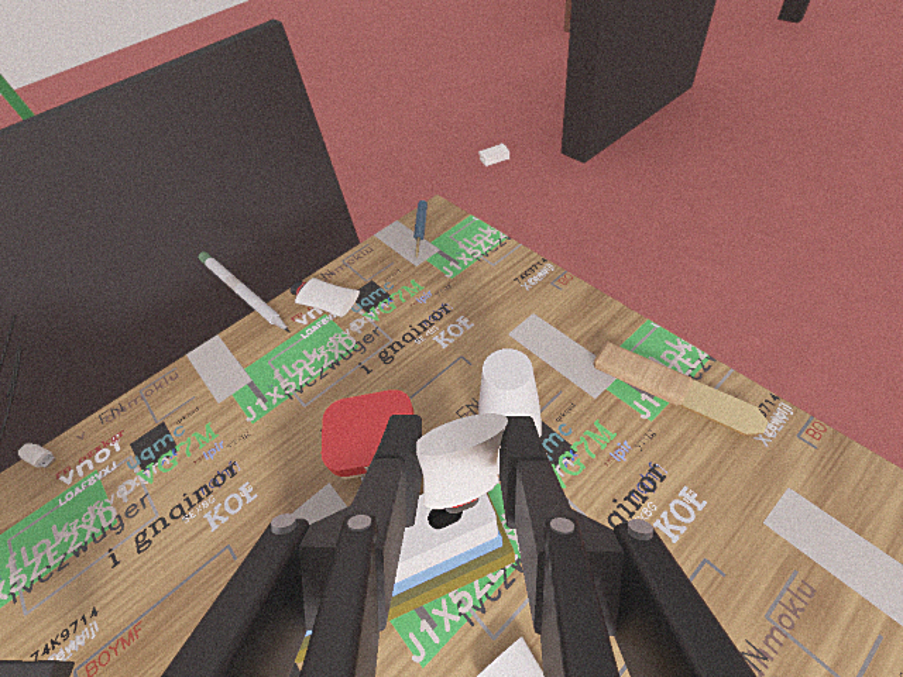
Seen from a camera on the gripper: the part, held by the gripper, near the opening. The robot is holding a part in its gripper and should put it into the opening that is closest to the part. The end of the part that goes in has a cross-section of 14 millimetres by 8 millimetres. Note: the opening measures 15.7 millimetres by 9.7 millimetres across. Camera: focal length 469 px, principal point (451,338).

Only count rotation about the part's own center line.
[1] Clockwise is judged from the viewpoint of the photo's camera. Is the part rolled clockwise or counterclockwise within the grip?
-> counterclockwise
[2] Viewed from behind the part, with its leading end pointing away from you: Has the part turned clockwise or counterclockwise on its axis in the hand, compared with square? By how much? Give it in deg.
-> 21° counterclockwise
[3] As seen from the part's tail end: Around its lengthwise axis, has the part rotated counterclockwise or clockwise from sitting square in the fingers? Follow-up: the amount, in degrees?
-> 21° counterclockwise
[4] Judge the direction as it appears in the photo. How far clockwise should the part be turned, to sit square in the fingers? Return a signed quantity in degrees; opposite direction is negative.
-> 21
